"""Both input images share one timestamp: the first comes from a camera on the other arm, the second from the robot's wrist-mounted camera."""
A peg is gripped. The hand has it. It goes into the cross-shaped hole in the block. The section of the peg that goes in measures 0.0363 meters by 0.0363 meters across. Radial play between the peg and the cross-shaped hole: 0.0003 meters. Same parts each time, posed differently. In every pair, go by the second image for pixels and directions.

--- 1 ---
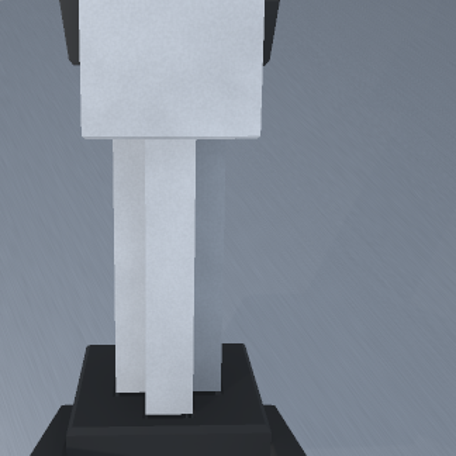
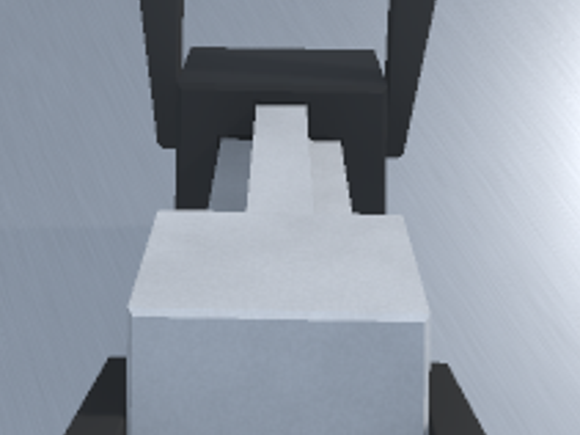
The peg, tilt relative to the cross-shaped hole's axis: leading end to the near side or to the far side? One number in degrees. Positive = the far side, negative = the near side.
0
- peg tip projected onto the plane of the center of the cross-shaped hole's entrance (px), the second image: (280, 164)

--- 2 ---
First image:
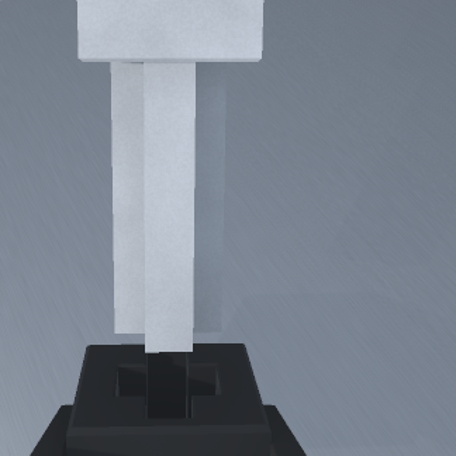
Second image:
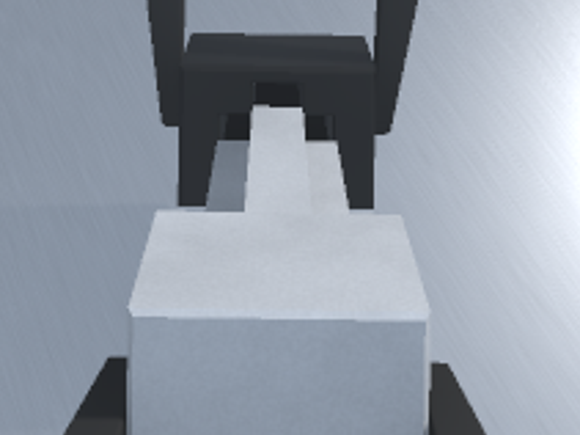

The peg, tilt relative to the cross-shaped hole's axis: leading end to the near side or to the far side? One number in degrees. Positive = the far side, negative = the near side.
0
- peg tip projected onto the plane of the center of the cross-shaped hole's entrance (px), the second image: (276, 140)

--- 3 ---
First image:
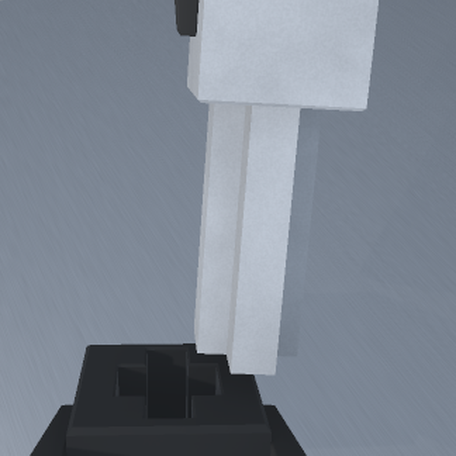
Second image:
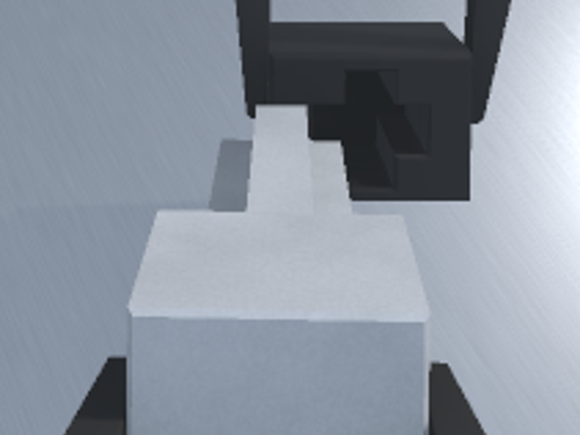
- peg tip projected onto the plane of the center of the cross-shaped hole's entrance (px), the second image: (279, 154)

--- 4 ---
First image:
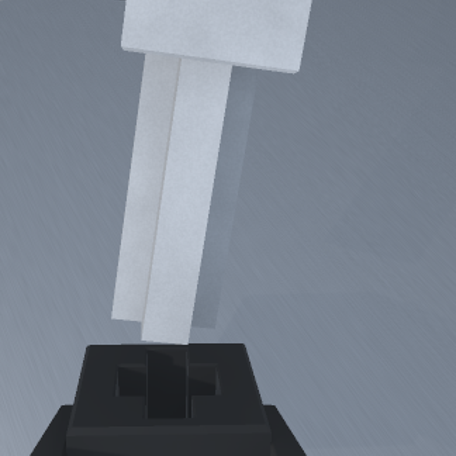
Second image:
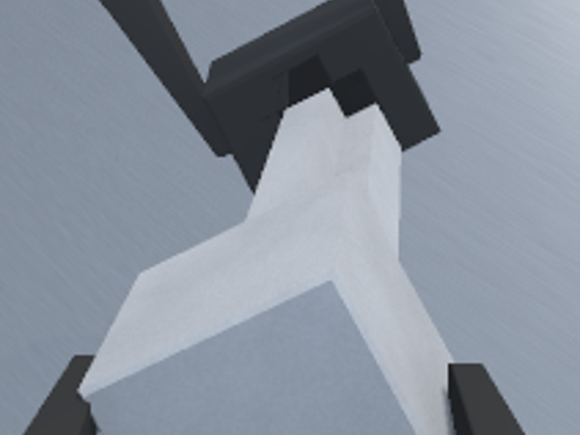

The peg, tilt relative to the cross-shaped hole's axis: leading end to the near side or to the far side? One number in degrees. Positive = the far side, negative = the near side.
-1
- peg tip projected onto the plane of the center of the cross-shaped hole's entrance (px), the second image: (332, 125)

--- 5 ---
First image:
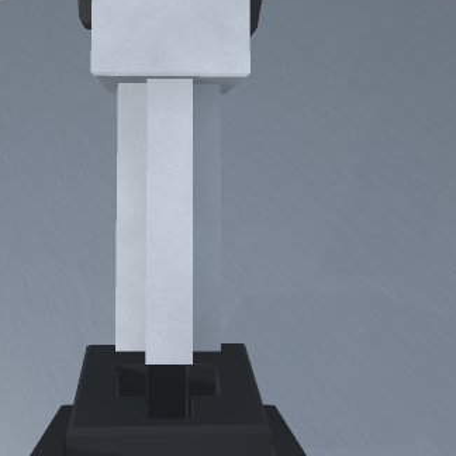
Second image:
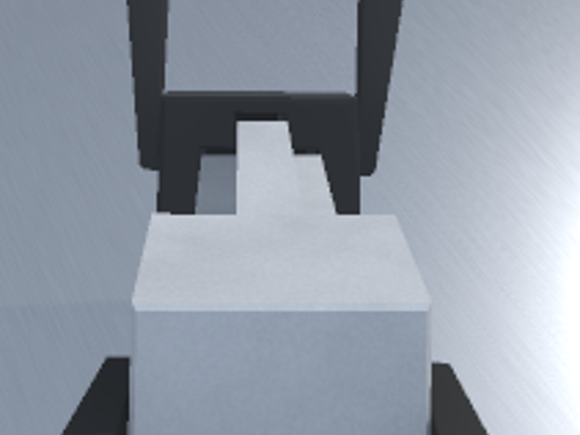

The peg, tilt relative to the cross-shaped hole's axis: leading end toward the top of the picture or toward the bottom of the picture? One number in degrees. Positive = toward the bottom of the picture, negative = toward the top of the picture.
-12
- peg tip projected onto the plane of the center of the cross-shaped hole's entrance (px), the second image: (259, 175)

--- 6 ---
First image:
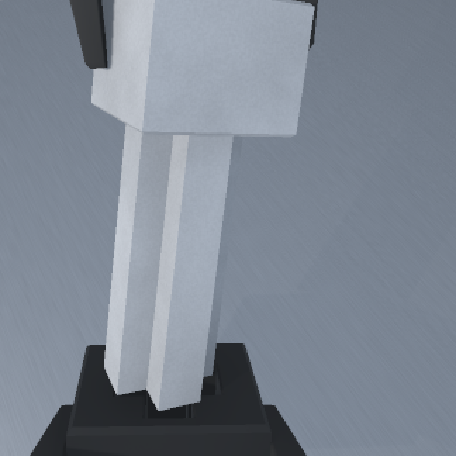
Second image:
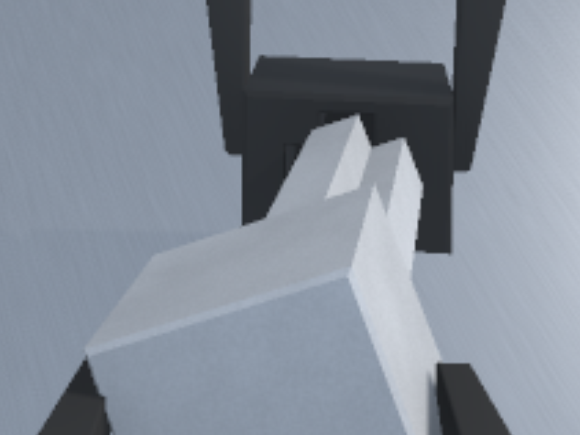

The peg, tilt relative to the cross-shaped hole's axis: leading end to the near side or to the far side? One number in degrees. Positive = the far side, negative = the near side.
1
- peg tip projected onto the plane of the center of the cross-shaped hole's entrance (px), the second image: (357, 176)
